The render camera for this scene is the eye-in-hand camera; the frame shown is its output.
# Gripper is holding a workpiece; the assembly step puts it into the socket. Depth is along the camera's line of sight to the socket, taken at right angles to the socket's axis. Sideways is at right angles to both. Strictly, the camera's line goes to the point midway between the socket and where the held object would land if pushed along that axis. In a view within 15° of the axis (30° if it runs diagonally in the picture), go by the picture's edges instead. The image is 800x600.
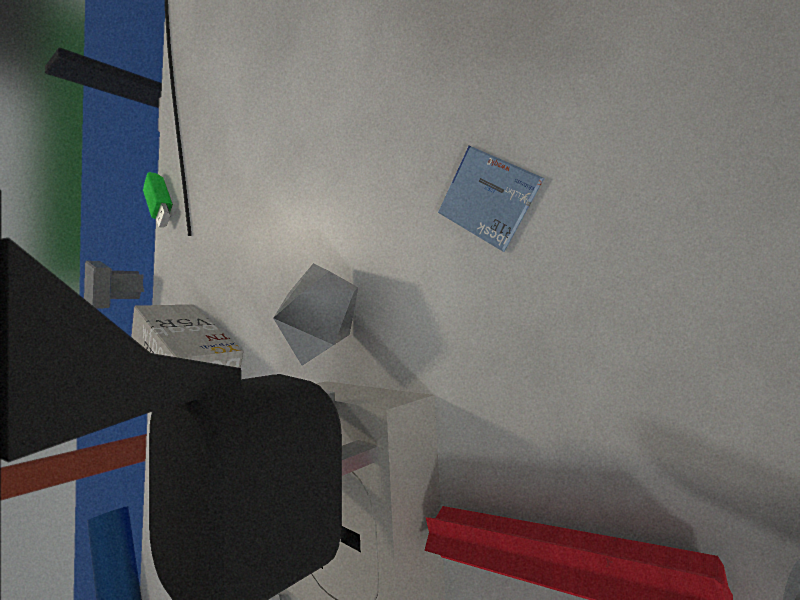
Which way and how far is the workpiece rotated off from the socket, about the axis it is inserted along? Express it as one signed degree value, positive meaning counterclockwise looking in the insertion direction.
-3°
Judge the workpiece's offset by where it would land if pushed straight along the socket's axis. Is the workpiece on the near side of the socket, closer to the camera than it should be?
Yes
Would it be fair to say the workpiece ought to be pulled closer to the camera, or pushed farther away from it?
pushed
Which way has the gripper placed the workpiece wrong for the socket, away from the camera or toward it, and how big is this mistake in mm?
Toward the camera, 23.5 mm.
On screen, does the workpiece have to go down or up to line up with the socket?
Down
